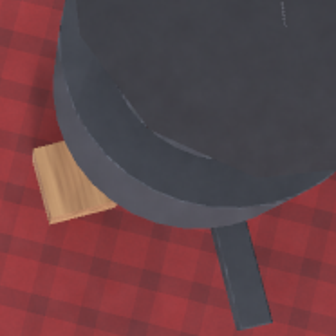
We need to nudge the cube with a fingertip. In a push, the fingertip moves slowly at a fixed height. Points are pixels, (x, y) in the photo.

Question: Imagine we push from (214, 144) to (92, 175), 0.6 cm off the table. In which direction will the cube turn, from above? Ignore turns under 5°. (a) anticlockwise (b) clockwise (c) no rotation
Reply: c
